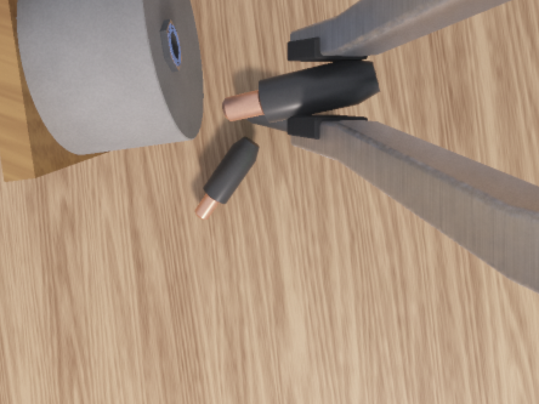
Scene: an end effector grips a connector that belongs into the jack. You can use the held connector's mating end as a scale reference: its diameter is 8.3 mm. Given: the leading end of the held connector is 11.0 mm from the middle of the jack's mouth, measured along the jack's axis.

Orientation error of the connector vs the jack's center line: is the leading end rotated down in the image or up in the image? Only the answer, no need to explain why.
Down
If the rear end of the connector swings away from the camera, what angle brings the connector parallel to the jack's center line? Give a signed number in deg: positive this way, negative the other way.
7
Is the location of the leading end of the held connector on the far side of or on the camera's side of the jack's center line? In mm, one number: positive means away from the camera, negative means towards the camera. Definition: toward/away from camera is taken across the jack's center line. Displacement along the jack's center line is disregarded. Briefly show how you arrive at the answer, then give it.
Leading end at (225,110), jack at (174,45)
Gap along the axis ≈ 11.0 mm
Pushed straight in, it lands at (193,114)
Its miss has a component of 7.1 px away from the camera
Scale that way ≈ 0.68 px/mm
Offset = 7.1 / 0.68 = 10.4 mm
So: 10.4
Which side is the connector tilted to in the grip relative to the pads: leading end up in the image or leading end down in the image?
Down
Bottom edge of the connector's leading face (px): (227,118)
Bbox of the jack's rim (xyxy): [170, 31, 178, 58]
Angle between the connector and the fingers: 51°
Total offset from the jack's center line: 26.2 mm
